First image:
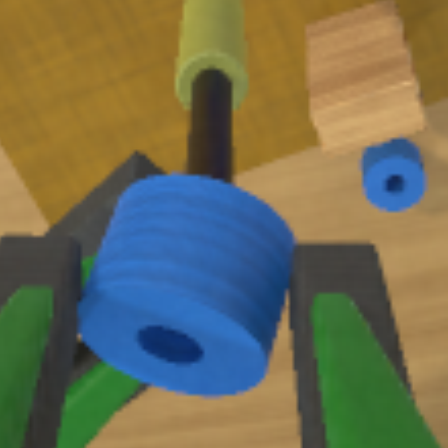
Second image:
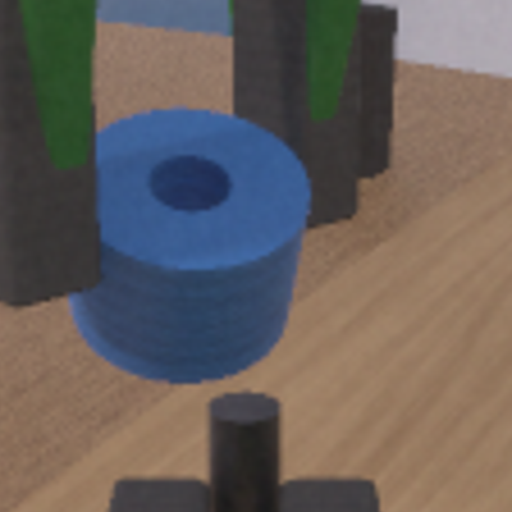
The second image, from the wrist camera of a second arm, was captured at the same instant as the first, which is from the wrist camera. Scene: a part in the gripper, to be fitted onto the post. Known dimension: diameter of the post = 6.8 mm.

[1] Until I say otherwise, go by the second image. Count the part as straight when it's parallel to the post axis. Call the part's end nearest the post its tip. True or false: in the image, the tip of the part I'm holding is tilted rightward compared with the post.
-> False
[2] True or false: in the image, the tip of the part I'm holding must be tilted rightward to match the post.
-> True
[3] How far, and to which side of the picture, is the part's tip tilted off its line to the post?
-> 5.1° to the left
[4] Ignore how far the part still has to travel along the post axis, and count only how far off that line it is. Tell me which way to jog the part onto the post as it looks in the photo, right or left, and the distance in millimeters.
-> Right, 5.9 millimeters
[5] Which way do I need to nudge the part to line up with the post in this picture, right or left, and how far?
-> Right, 5.9 mm
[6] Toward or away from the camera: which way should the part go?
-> Toward the camera
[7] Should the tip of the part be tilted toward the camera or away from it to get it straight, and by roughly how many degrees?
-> Toward the camera, 28.1°
